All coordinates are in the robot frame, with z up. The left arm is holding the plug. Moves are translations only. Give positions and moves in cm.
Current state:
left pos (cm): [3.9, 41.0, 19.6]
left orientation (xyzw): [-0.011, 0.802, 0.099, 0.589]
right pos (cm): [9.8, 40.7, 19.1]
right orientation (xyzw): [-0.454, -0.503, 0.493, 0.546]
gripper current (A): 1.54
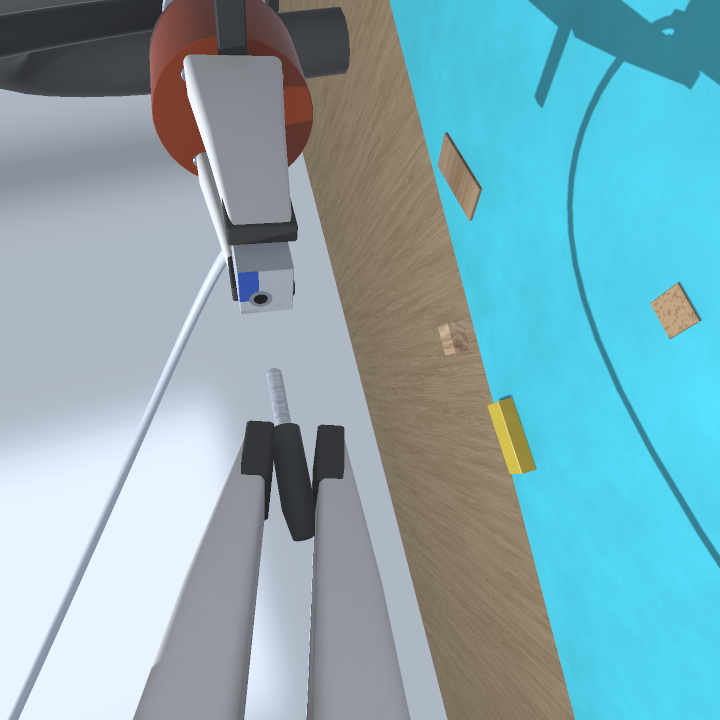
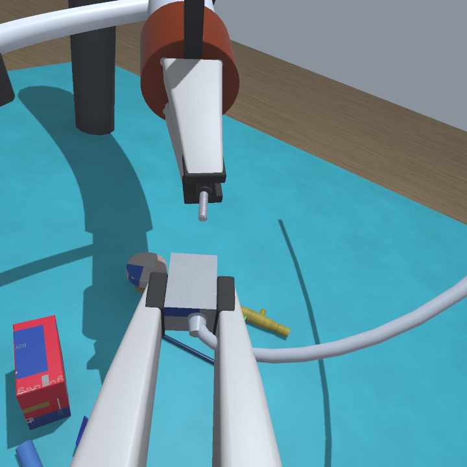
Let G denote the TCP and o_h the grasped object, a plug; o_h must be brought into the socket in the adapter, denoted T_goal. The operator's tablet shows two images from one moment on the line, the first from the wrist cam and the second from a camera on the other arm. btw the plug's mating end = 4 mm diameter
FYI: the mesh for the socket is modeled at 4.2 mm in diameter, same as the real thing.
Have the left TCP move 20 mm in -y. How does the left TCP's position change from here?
[0.0, -2.0, 0.0]
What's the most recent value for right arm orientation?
[-0.454, -0.503, 0.493, 0.546]
